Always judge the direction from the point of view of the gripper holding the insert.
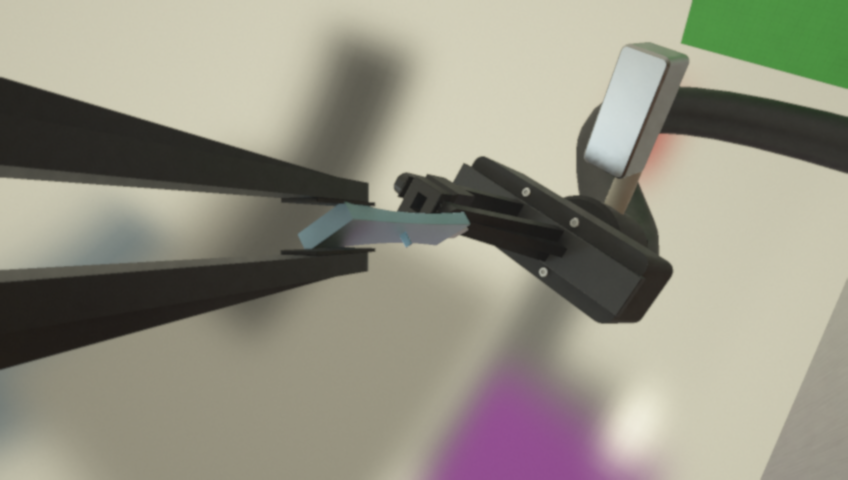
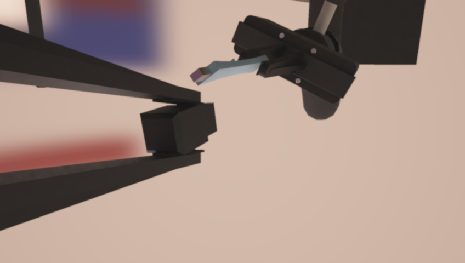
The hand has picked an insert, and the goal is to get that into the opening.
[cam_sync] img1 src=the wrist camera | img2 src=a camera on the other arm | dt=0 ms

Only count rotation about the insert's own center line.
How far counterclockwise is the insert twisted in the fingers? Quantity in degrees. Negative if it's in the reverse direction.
31
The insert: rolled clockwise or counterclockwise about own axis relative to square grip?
Counterclockwise
